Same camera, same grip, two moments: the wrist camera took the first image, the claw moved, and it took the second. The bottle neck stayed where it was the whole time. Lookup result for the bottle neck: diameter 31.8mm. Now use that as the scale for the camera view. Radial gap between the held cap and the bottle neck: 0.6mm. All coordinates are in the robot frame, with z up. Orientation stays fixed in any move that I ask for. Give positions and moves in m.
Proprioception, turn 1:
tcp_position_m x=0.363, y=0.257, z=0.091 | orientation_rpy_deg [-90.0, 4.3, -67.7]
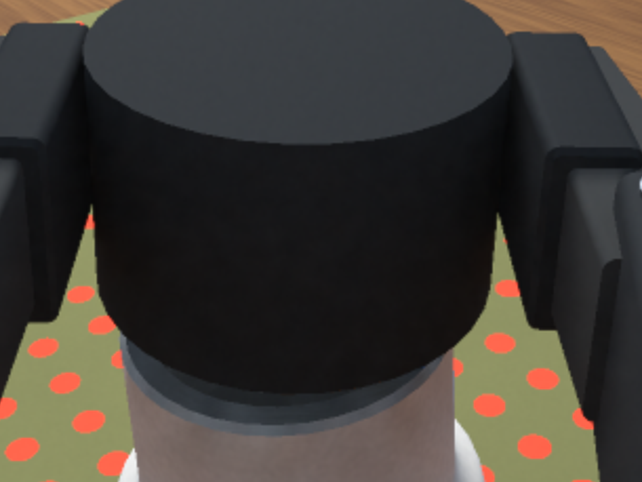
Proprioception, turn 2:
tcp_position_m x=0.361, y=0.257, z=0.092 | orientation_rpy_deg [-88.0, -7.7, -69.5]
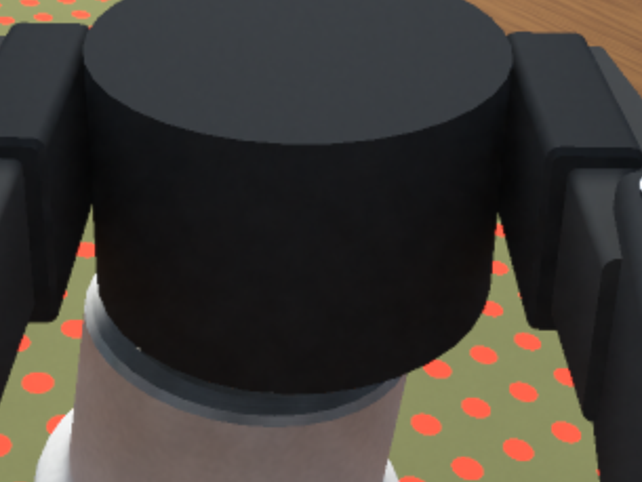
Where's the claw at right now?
x=0.361, y=0.257, z=0.092

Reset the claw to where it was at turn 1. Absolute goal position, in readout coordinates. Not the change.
x=0.363, y=0.257, z=0.091
